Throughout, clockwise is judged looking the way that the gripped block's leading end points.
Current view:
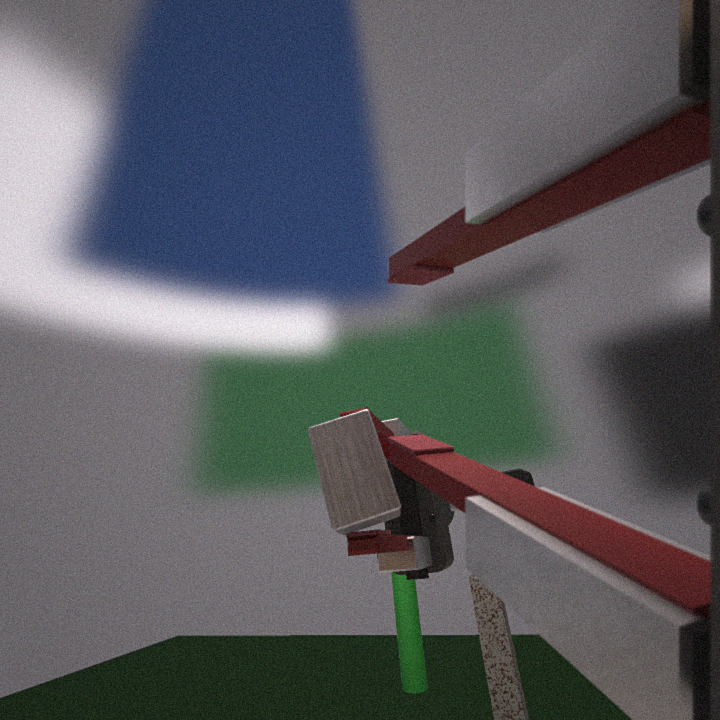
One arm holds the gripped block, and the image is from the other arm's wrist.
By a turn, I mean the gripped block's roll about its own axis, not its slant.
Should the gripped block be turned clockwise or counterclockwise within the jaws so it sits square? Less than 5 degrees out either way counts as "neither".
counterclockwise

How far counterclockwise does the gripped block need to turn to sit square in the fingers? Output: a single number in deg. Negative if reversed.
12
